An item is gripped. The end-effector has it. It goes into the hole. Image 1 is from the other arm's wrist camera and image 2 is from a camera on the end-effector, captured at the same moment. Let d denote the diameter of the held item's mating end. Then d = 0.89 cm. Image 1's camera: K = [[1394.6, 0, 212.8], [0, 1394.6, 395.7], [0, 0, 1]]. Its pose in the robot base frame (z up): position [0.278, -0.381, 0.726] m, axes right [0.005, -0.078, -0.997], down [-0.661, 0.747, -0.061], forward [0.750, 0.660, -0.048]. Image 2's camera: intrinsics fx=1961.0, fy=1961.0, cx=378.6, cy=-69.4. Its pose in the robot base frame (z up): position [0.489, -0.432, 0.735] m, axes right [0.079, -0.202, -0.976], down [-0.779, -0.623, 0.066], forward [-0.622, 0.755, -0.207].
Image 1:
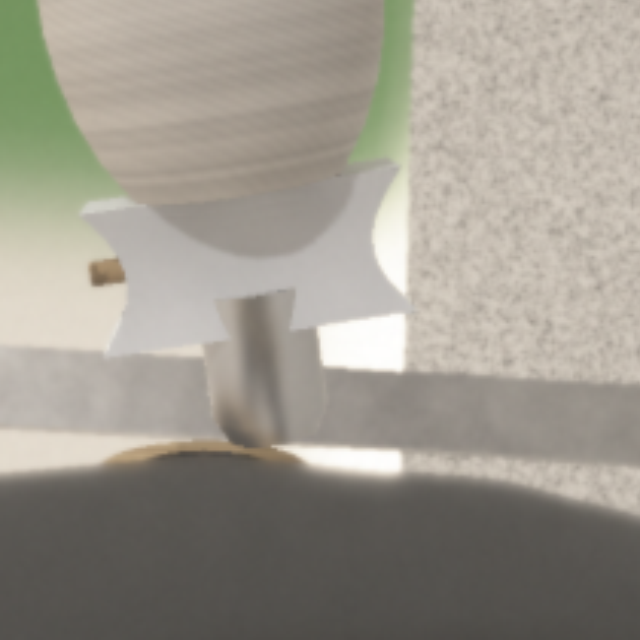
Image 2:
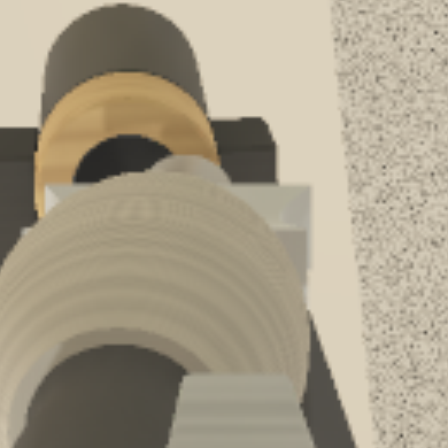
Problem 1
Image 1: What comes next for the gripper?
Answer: Swing the item's tail end 8 degrees right, pivoting on its tip. Shift the item 5.4 mm left. Then guide it straight in.
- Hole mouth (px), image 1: [204, 467]
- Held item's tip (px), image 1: [273, 433]
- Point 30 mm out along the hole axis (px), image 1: [202, 72]
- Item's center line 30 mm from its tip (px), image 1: [217, 38]
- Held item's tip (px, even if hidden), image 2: [188, 193]
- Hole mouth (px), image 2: [128, 188]
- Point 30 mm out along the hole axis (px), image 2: [136, 306]
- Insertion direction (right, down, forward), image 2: [-0.14, -0.18, 0.97]
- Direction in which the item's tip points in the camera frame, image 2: [0.00, -0.21, 0.98]
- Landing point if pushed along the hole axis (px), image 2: [186, 184]
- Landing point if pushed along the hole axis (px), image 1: [273, 467]
